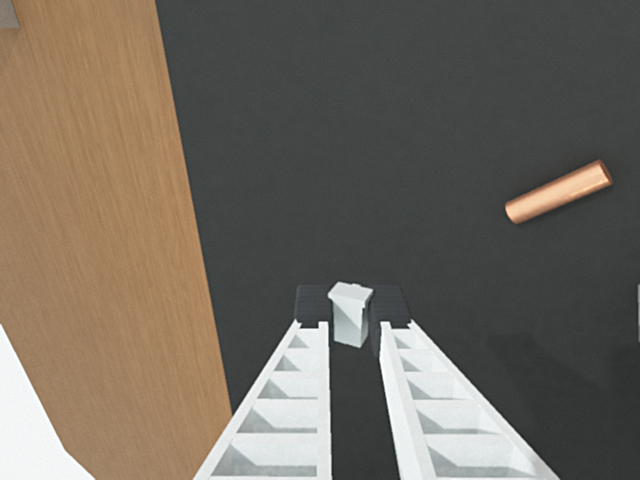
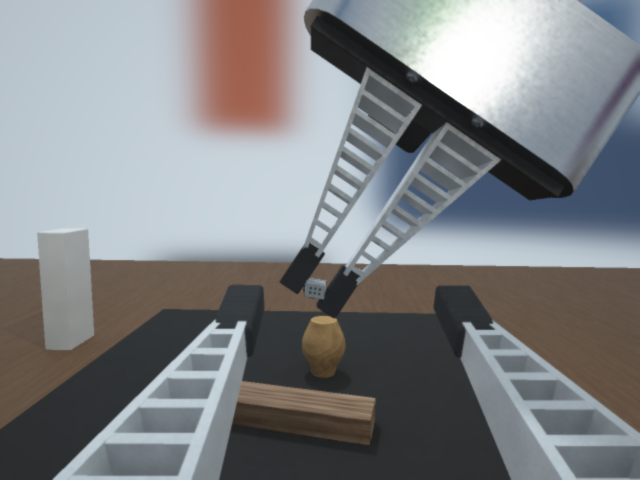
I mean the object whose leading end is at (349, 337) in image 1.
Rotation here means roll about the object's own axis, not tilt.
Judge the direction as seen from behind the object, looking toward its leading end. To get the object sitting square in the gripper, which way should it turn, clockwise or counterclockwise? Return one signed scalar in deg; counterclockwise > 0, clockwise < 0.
24

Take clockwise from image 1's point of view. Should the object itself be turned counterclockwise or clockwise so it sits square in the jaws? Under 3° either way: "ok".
Counterclockwise

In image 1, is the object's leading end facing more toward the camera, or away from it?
Away

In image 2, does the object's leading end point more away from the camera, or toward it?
Toward
